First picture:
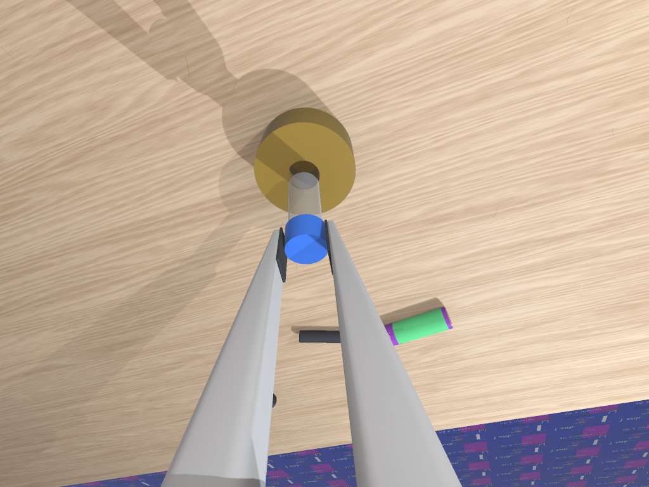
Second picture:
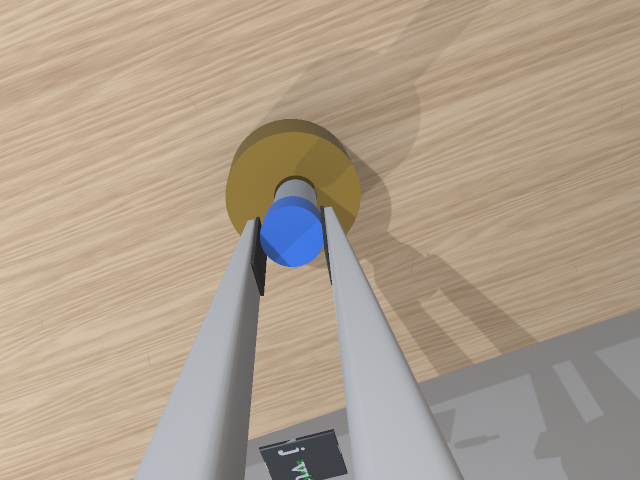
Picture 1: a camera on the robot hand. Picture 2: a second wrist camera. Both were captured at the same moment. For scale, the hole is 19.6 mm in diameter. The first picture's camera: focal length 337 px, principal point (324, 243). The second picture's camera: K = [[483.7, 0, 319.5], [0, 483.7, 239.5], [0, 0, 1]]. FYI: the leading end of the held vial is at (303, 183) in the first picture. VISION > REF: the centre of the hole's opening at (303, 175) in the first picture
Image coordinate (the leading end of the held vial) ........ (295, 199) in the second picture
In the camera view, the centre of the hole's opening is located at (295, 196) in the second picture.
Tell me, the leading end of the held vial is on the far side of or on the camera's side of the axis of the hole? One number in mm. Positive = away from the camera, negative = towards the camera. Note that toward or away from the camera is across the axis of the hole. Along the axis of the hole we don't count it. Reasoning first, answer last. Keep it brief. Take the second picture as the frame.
The second picture: tip at (295, 199), hole at (295, 196)
The first picture: tip at (303, 183), hole at (303, 175)
Let g be the gap along the axis, d the offset away from the second picture's camera, and s the offset to the right in the second picture
s ≈ -0.1 mm
In the second picture it looks 1.4 mm out along the axis: 0.36 g + 0.93 d = 1.4
In the first picture it looks 4.8 mm out along the axis: 0.46 g - 0.87 d + 0.17 s = 4.8
Solving: g = 7.7 mm, d = -1.5 mm
Final answer: -1.5

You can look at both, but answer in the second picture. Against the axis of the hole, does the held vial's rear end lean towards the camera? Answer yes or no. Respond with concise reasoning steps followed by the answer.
Tip at (295, 199)
50 mm back along its center line: (292, 234)
If it were straight, that would be at (302, 251)
The difference has a component of 18.0 px towards the camera
At about 2.61 px/mm, that's 18.0 / 2.61 = 6.9 mm
Its rear end leans asin(6.9 / 50) = 8° that way, so its tip points away from the camera
Final answer: yes

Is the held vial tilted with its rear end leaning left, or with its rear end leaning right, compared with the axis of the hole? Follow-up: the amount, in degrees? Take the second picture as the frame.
left, 3 degrees
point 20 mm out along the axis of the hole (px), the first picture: (302, 192)
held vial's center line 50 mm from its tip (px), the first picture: (306, 245)
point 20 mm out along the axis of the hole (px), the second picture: (297, 213)
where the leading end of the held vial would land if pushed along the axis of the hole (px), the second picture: (295, 193)
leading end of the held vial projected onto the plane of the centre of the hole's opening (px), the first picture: (304, 177)

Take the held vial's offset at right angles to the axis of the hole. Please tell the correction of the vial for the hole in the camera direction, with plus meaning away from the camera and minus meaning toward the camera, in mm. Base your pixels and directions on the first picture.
-1.4 mm
